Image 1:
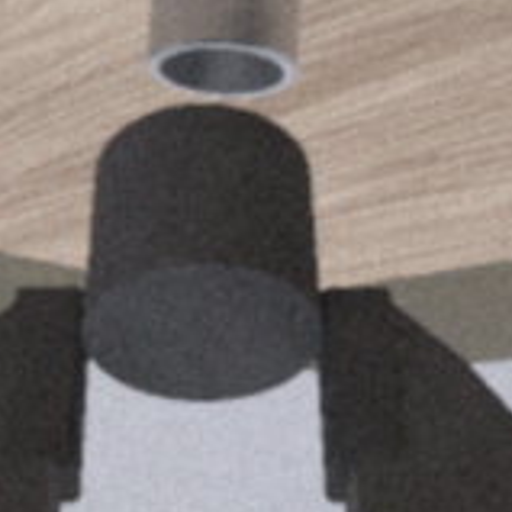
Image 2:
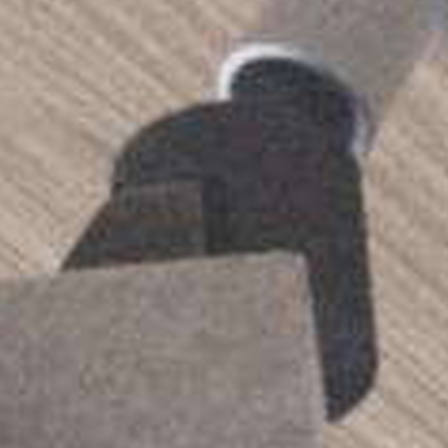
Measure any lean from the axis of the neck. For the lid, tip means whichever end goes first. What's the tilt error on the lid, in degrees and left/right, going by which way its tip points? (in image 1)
3° left
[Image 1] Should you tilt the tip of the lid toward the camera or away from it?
toward
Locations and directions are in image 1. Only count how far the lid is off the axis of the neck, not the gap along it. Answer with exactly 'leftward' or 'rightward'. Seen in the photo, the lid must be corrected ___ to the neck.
rightward
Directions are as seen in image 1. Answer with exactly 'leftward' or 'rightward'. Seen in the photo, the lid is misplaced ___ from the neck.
leftward
